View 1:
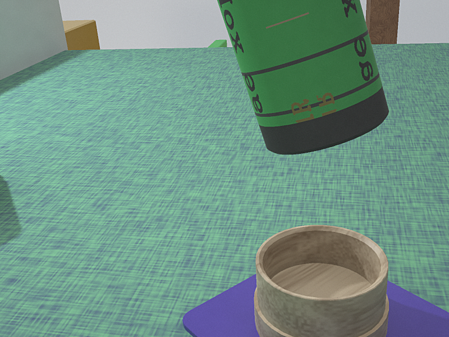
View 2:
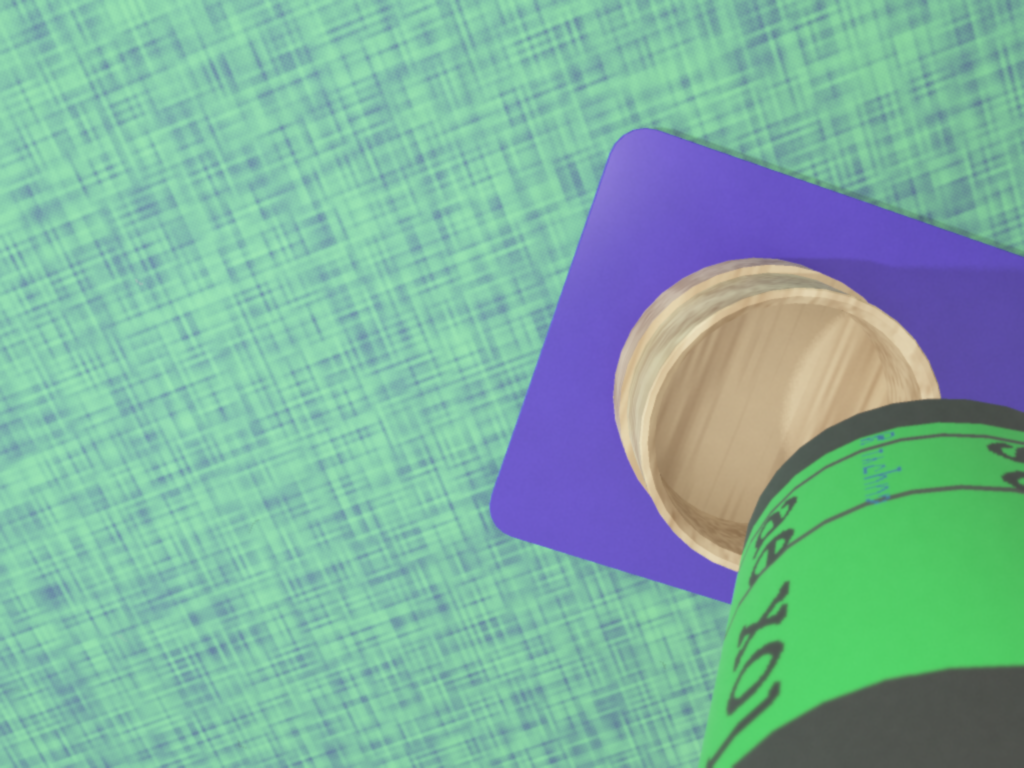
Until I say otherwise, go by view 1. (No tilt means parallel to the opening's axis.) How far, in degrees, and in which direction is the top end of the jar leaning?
17° to the left

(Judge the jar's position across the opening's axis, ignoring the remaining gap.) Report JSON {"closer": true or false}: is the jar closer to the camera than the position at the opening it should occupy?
{"closer": true}

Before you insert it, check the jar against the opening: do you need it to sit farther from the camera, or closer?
Farther

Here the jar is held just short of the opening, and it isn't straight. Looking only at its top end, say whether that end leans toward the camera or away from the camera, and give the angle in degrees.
Away from the camera, 6°

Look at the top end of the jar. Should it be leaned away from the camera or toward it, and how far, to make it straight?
Toward the camera, 6 degrees

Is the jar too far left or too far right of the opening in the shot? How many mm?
Right, 2.1 mm

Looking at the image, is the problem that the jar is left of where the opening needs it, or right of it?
It's right of it.

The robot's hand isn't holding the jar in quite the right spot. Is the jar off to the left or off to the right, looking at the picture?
It's off to the right.
